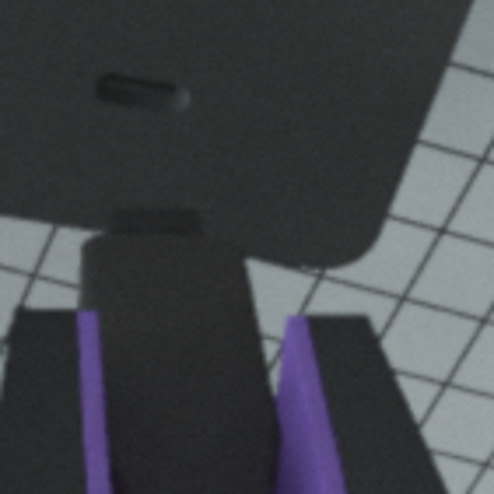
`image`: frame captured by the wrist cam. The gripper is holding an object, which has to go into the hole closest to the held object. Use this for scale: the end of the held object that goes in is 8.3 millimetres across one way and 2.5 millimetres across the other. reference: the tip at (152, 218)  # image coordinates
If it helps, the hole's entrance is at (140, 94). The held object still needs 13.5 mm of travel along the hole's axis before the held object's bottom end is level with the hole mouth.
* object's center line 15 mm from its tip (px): (168, 342)
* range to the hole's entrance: 15.7 cm
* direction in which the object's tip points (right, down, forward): [0.00, -0.46, 0.89]
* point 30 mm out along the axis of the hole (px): (170, 322)
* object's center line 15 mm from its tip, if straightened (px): (167, 342)
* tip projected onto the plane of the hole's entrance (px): (140, 124)
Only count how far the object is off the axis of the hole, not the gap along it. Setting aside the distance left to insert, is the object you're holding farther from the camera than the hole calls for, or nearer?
Farther
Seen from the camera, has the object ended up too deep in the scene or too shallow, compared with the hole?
Too deep
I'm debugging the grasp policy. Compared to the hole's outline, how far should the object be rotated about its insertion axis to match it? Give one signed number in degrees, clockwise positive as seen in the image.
11°
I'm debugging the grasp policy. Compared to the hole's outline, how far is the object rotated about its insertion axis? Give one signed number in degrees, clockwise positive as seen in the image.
-11°
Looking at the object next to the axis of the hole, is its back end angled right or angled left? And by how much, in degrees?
0°
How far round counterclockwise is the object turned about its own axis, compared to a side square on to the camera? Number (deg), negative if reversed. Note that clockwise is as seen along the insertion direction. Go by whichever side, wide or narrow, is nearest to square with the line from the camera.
-10
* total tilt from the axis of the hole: 0°
